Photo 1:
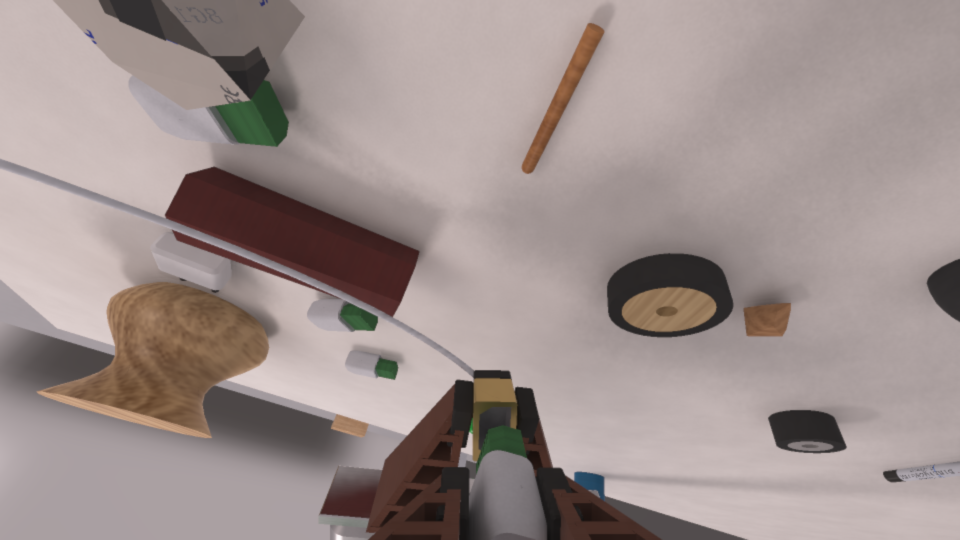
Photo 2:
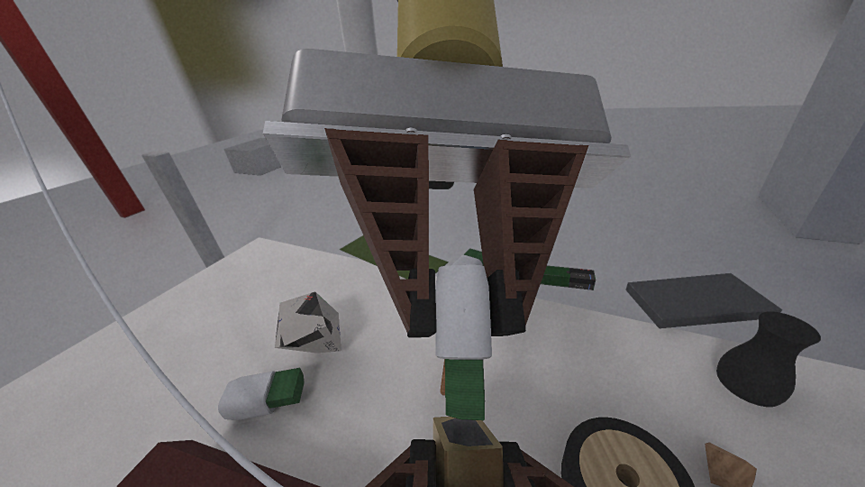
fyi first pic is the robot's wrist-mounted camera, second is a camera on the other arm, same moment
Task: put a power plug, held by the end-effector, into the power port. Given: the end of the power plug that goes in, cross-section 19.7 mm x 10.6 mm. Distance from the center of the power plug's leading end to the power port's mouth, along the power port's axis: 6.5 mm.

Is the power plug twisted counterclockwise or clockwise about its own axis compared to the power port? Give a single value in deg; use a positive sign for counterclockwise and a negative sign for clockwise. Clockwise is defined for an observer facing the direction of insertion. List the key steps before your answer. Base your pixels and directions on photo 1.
Across its tip, its midline runs from x=482, y=446 to x=511, y=454
Matched to the power port, that would run from x=481, y=450 to x=511, y=450
So it's rolled about 17° clockwise
Final answer: -17
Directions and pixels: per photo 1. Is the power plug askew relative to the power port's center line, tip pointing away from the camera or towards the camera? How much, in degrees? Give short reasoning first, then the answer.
If it were straight, the power plug would be seen about 39° from end-on
It's seen about 37° from end-on
Its back end leans 39 - 37 = 2° towards the camera, so its tip points away from the camera
Final answer: away, 2 degrees
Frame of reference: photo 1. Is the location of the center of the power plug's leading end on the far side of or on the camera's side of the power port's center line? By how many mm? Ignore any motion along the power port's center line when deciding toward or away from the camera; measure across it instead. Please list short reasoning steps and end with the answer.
Photo 1: tip at x=496, y=450, power port at x=494, y=432
Photo 2: tip at x=466, y=409, power port at x=463, y=430
Let g be the gap along the axis, d the offset away from photo 1's camera, and s the offset to the right in photo 1
s ≈ 0.1 mm
In photo 1 it looks 5.8 mm out along the axis: 0.6 g + 0.8 d = 5.8
In photo 2 it looks 5.3 mm out along the axis: 0.94 g - 0.32 d + 0.11 s = 5.3
Solving: g = 6.4 mm, d = 2.4 mm
Final answer: far side, 2.4 mm
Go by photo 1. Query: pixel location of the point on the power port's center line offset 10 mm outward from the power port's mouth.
x=496, y=452
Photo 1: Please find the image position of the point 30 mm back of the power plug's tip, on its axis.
x=505, y=527
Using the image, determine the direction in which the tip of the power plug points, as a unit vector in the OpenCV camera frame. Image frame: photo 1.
[-0.03, -0.16, 0.99]
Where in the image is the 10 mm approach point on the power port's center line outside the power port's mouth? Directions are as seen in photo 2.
x=463, y=394
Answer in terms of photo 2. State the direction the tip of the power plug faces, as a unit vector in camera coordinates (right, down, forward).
[0.01, 0.97, -0.24]
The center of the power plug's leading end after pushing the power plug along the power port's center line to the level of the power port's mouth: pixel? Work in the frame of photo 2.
x=467, y=433
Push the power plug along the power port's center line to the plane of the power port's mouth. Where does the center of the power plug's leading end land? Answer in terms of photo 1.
x=495, y=437
